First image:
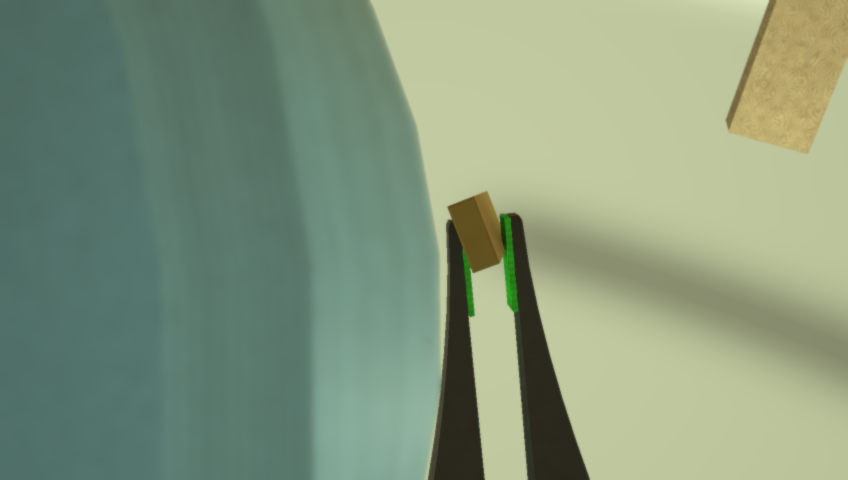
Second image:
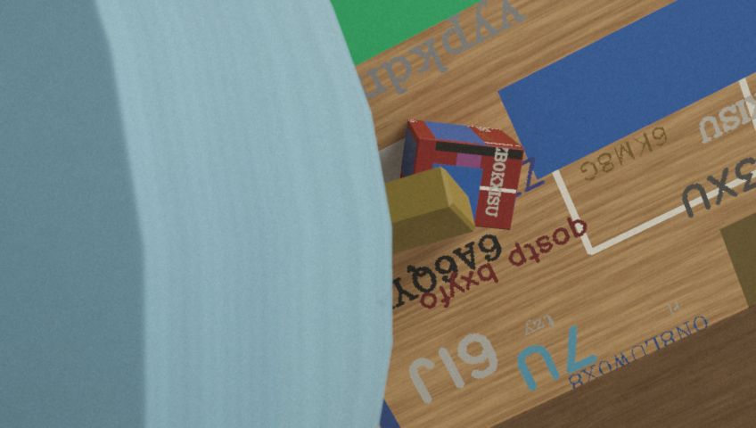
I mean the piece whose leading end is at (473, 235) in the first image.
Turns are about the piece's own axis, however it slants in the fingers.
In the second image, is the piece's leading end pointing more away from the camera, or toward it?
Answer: Away
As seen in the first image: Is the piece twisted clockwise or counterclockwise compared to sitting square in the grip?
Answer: Counterclockwise
